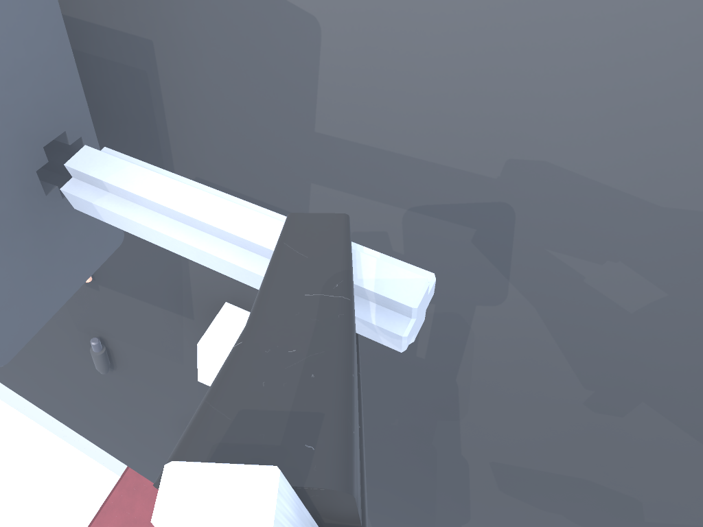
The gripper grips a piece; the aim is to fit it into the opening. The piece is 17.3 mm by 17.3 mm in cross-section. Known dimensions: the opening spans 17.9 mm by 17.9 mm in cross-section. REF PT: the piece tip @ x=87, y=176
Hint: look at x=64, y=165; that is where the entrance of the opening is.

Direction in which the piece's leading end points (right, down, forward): [-0.89, -0.35, 0.30]
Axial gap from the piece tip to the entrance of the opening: 8.3 mm
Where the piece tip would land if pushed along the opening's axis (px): x=61, y=167
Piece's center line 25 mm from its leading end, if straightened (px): x=167, y=203
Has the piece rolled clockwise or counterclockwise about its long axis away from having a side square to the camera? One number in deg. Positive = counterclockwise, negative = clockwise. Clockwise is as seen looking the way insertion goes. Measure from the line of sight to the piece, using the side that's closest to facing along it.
-28
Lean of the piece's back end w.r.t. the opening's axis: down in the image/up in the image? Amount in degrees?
Down, 3°
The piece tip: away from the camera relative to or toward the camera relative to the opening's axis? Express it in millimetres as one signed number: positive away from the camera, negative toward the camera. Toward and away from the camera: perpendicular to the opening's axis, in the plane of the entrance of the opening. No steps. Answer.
-0.5
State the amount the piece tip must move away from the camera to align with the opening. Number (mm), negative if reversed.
0.5
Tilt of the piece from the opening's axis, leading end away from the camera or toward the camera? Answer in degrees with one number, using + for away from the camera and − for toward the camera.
9
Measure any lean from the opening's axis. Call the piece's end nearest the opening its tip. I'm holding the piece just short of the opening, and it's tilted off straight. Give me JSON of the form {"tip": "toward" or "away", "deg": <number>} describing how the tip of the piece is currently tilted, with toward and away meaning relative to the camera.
{"tip": "away", "deg": 9}
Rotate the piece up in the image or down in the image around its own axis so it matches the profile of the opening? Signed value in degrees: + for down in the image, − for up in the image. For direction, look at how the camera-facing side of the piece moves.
-11
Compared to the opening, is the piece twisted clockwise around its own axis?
No
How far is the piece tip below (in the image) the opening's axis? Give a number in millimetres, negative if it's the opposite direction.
0.8
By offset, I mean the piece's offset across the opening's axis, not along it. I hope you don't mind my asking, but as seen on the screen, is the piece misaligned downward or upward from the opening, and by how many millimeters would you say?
Downward, 0.8 mm
